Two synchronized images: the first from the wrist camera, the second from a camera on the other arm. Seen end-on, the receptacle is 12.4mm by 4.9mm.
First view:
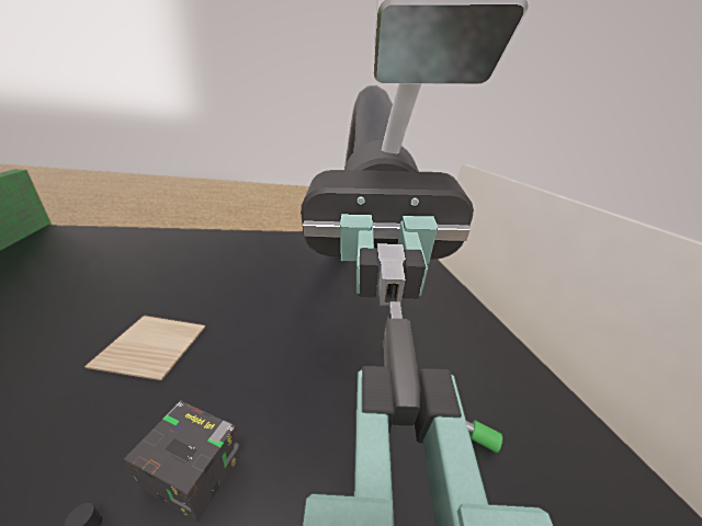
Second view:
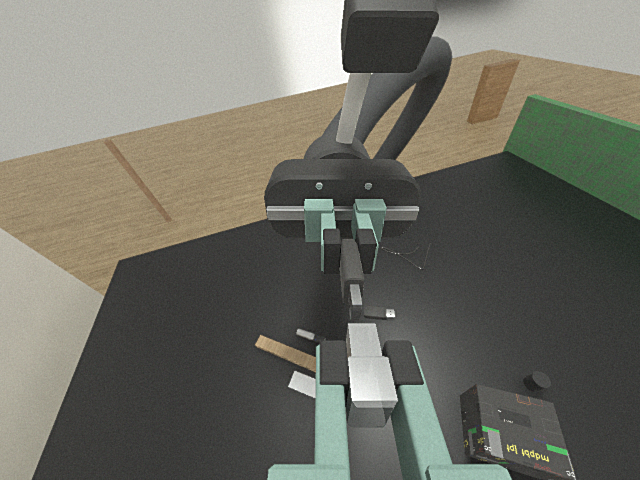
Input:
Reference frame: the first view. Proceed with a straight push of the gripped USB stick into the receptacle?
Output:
Yes. It's lined up and straight, so push it straight in.
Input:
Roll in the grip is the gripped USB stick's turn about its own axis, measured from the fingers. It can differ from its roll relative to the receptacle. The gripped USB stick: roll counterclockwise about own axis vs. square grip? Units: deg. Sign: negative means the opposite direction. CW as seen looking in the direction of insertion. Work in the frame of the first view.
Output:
0
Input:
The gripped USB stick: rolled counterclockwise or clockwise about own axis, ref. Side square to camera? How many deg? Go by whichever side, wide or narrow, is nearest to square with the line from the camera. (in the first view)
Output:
10 degrees clockwise
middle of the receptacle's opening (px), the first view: (391, 292)
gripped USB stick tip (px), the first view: (393, 310)
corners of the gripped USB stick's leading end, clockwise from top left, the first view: (390, 301), (400, 301), (397, 318), (387, 318)
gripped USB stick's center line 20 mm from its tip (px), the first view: (397, 348)
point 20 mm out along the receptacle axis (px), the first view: (395, 325)
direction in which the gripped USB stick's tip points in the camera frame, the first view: [0.05, -0.63, 0.78]
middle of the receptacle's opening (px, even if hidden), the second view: (359, 336)
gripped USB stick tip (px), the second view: (356, 313)
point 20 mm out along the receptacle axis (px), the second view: (354, 297)
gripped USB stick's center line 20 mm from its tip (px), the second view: (351, 280)
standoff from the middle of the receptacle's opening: 11 mm
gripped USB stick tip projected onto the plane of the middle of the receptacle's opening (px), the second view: (359, 336)
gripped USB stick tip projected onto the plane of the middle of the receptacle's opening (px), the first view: (391, 292)
